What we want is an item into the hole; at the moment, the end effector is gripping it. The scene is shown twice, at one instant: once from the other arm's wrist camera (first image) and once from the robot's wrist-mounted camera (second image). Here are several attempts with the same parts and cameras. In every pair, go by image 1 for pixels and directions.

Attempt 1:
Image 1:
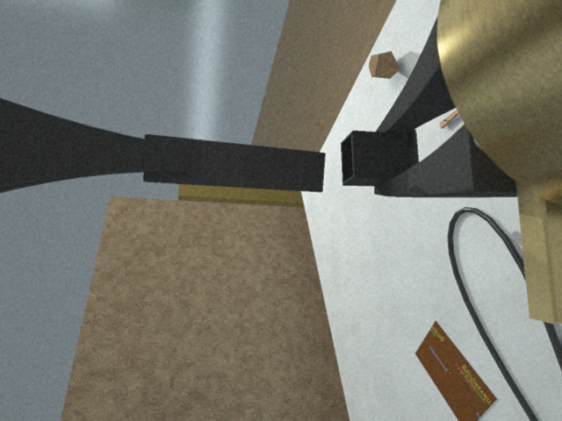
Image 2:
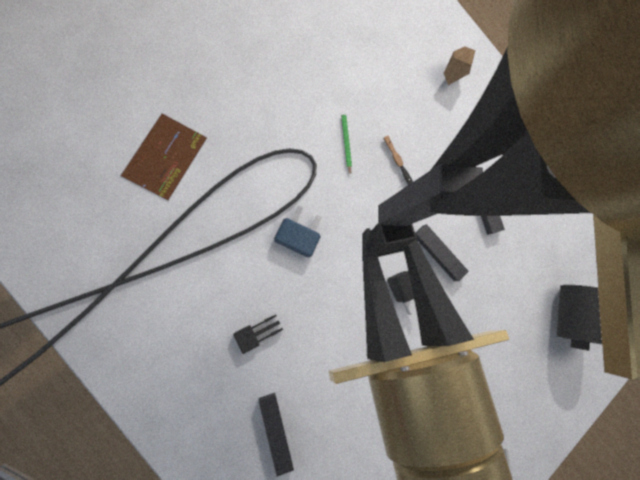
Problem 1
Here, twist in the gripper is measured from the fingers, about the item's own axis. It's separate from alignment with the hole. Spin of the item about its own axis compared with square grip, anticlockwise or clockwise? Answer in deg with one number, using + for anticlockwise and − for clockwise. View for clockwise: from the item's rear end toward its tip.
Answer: 0.0
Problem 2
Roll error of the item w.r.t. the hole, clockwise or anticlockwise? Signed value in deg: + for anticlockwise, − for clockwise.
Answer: -14.3
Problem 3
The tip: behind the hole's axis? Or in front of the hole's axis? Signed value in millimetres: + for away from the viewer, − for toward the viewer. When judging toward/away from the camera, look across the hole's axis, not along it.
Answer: 4.8
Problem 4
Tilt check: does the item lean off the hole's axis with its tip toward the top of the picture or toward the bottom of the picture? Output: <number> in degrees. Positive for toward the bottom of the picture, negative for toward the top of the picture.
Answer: 2.5
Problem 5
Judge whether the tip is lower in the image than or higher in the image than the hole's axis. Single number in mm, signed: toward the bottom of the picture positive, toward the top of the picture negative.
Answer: 6.6
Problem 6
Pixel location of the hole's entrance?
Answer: [346, 158]
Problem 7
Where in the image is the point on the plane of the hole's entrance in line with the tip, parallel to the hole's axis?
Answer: [341, 173]
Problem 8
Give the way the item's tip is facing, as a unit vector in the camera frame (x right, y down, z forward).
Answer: [0.95, 0.04, 0.32]

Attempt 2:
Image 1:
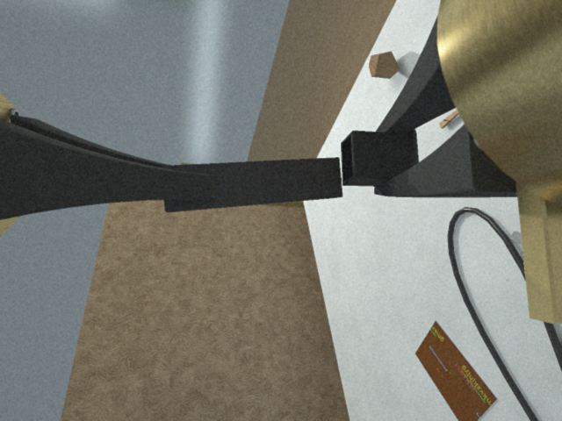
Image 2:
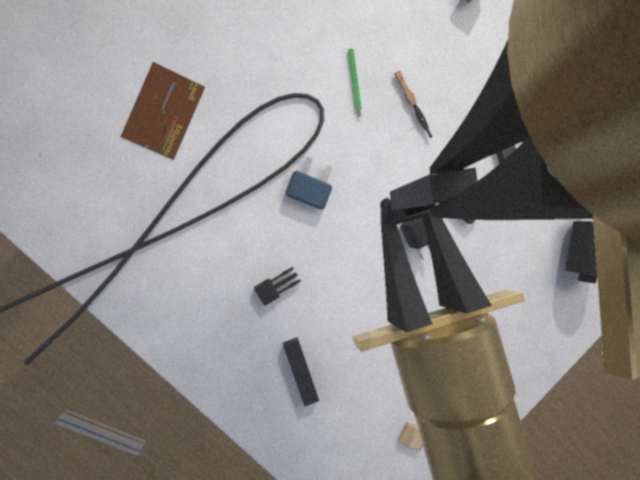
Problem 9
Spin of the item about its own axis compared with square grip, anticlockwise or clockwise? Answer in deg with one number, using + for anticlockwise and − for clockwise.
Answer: 10.2
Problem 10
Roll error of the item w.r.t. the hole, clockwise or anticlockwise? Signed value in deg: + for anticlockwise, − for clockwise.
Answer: -8.1
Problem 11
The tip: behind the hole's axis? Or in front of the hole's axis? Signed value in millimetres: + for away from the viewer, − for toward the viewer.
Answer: 1.5
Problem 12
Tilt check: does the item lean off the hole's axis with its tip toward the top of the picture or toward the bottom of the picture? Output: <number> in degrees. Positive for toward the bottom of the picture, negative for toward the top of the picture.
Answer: -5.1
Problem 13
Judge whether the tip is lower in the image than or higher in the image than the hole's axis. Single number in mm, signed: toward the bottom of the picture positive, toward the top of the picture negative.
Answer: 8.7
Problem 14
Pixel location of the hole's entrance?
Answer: [346, 158]
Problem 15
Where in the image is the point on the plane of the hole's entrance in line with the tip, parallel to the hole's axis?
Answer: [344, 178]
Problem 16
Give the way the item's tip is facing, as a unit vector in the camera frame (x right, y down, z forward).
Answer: [0.96, -0.09, 0.26]

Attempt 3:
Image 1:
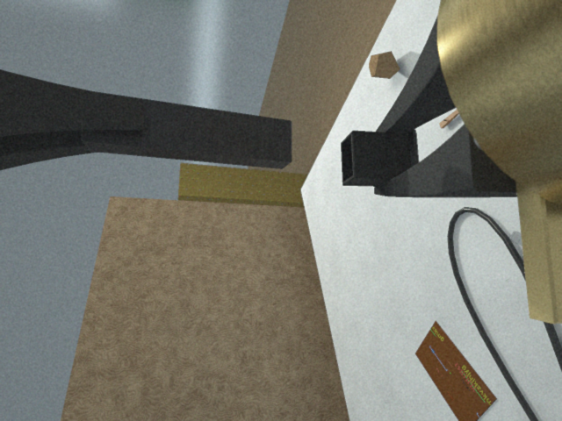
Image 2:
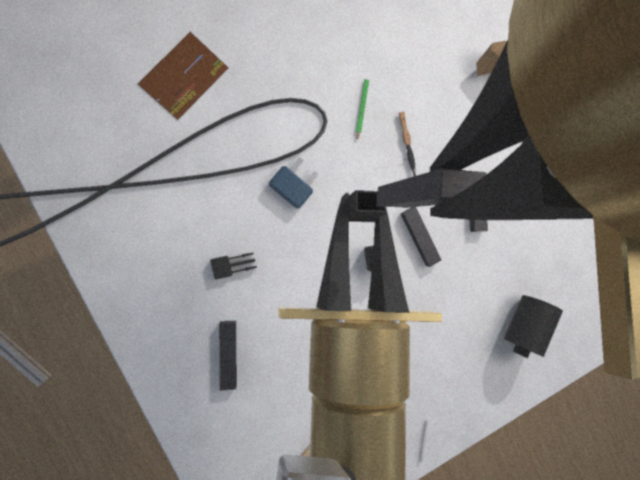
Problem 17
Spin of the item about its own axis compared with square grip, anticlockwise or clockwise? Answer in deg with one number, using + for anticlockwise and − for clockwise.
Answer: 0.0
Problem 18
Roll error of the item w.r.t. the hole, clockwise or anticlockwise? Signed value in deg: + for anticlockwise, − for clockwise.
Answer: -0.9
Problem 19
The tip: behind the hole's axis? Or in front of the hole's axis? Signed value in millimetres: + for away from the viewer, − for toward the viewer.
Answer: -2.3
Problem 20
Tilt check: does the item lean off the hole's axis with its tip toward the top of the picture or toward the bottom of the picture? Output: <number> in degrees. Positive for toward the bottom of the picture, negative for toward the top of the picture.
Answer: 3.4
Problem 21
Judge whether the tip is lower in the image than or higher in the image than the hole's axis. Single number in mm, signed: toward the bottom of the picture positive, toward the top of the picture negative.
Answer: -4.3
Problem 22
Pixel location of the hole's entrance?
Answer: [346, 158]
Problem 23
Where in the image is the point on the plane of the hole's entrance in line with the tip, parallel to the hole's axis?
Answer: [349, 148]
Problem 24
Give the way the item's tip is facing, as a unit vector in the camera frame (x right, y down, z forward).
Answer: [0.94, 0.04, 0.33]
